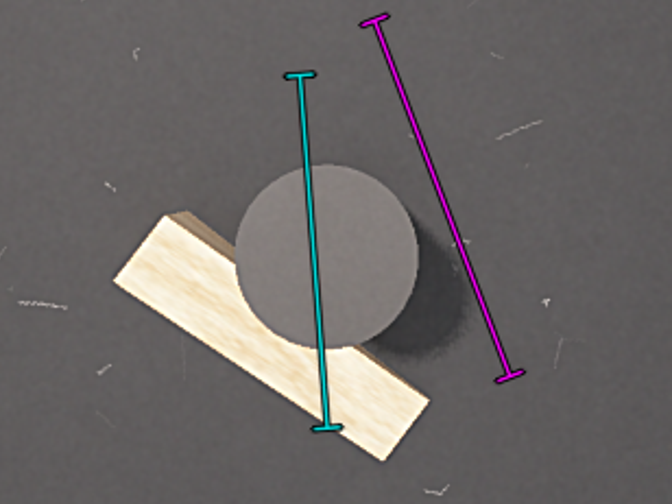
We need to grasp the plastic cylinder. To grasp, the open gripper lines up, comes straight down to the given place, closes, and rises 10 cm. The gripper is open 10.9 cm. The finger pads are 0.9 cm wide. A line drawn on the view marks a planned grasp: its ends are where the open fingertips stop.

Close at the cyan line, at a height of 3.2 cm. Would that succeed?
Yes
